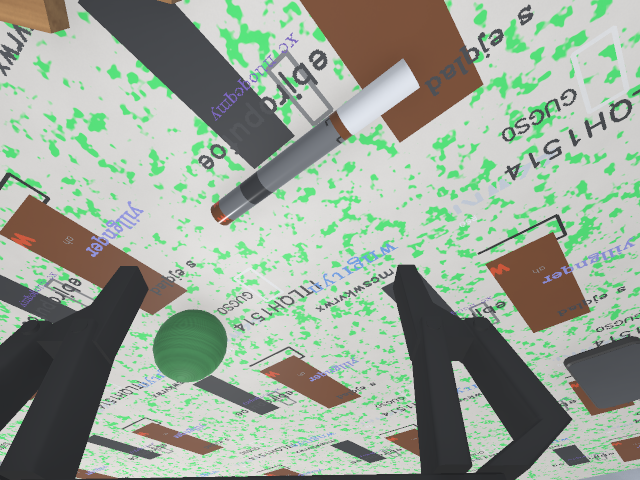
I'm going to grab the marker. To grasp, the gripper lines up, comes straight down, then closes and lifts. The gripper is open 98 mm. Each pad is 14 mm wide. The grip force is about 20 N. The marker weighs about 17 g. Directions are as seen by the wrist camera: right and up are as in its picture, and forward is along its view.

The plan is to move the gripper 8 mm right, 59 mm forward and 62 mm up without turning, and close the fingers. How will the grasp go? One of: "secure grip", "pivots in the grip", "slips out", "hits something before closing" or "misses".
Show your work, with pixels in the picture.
Open fingertips: (212, 155) and (386, 156)
Their height above the table: 12 mm
Way in: clear.
The fingers overlap it by 4 mm from their tips.
They meet a corner or a slope.
That's too steep for friction to hold.
Answer: slips out

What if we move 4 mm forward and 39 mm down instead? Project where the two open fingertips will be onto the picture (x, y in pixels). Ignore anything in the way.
(149, 374) and (392, 371)

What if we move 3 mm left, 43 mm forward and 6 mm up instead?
(180, 257) and (370, 256)
